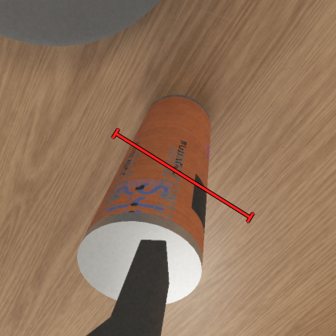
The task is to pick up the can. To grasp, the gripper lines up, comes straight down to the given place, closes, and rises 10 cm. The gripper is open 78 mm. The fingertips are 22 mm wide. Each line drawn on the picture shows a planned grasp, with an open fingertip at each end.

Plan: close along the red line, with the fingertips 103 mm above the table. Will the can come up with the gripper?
No
